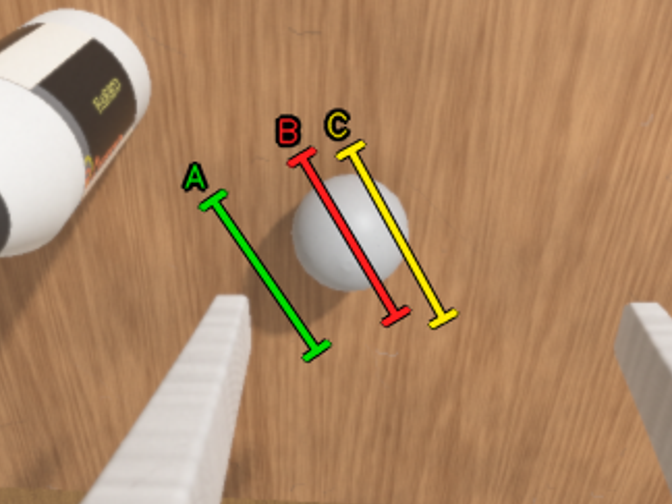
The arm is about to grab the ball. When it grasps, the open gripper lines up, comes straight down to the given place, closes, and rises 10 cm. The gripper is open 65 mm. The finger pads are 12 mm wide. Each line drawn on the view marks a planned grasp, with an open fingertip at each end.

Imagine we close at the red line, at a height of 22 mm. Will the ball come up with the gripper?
Yes
